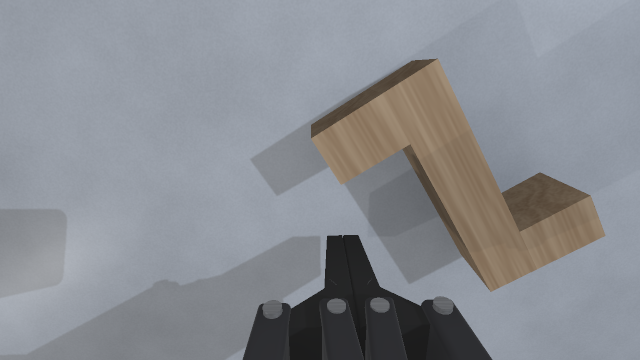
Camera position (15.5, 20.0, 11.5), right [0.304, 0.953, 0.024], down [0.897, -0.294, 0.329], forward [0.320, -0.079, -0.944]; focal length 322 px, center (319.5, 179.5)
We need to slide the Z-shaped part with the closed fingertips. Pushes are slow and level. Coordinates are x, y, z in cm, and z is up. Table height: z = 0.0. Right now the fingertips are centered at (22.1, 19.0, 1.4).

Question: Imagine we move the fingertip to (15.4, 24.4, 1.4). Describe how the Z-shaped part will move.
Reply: It slides, and turns clockwise by about 50° (seen from above).

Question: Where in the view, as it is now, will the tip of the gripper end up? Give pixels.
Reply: (456, 14)
